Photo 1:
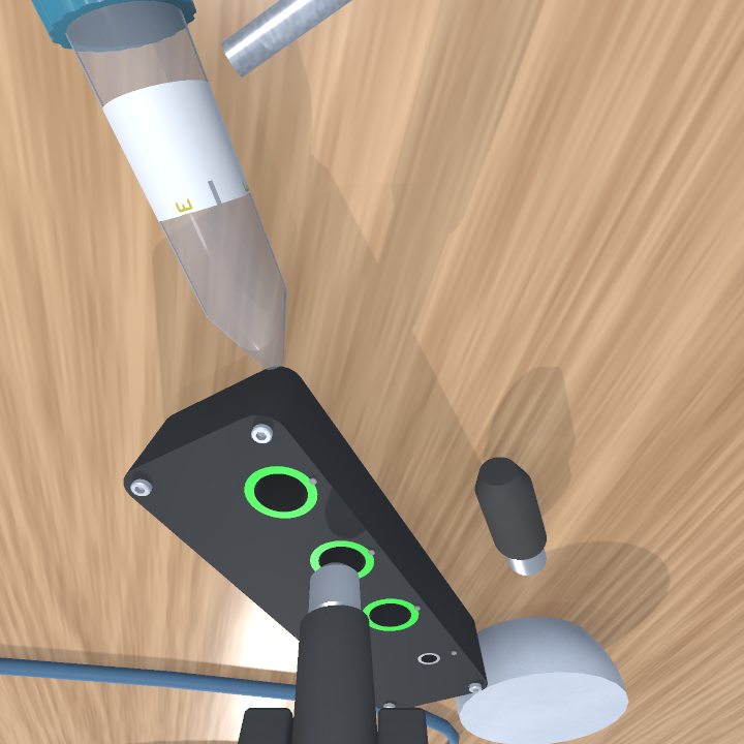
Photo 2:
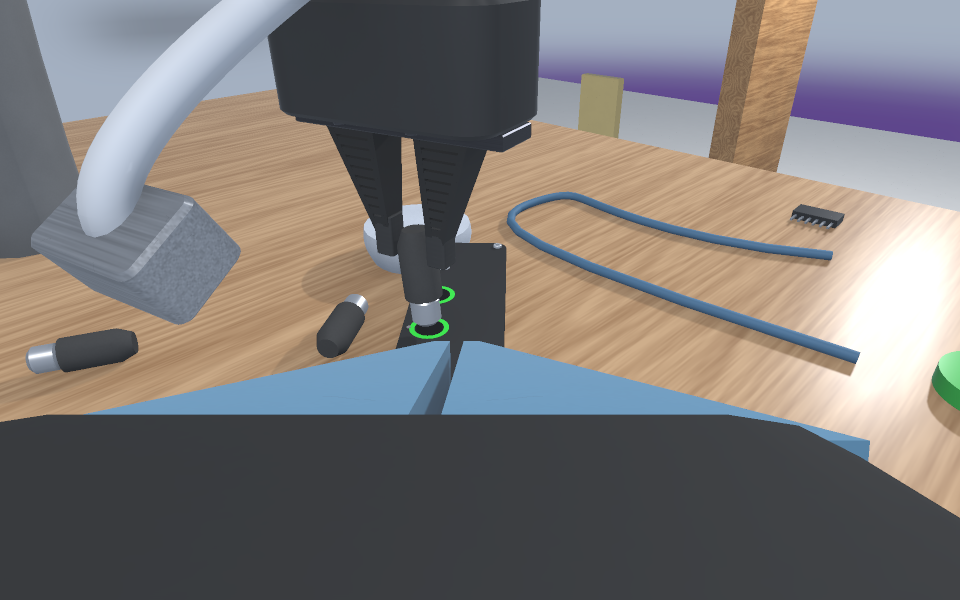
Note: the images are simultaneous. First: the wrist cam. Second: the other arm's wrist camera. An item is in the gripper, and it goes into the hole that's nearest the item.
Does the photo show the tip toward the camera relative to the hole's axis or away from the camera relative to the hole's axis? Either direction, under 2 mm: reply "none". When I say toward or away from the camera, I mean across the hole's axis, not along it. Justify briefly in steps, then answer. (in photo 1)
Photo 1: tip at (334, 573), hole at (342, 561)
Photo 2: tip at (427, 321), hole at (429, 327)
Let g be the gap along the axis, d the offset away from photo 1's camera, and s the offset to the right in photo 1
s ≈ -1.9 mm
In photo 1 it looks 3.0 mm out along the axis: 0.82 g + 0.57 d = 3.0
In photo 2 it looks -0.6 mm across the axis (right is positive): 0.67 d - 0.74 s = -0.6
Solving: g = 5.7 mm, d = -3.0 mm
Answer: Toward

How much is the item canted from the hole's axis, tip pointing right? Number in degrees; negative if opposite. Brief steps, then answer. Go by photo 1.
Tip at (334, 573)
30 mm back along its center line: (335, 701)
If it were straight, that would be at (323, 701)
The difference has a component of 11.4 px right
At about 4.6 px/mm, that's 11.4 / 4.6 = 2.5 mm
Its rear end leans asin(2.5 / 30) = 5° that way, so its tip points left
Answer: -5

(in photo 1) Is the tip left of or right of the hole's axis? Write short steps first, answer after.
Tip at (334, 573), hole at (342, 561)
Gap along the axis ≈ 5.7 mm
Pushed straight in, it lands at (336, 555)
Its miss has a component of 6.4 px left
Scale that way ≈ 3.37 px/mm
Offset = 6.4 / 3.37 = 1.9 mm
Answer: Left

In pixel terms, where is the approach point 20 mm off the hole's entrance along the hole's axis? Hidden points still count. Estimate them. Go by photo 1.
(337, 632)

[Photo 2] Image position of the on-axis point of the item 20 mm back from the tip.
(422, 283)

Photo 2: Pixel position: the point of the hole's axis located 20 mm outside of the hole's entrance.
(426, 291)

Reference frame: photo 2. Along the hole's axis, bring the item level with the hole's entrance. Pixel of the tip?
(428, 331)

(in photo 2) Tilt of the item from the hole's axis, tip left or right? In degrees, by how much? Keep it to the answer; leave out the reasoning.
Right, 4°

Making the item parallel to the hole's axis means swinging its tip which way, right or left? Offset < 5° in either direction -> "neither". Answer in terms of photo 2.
neither
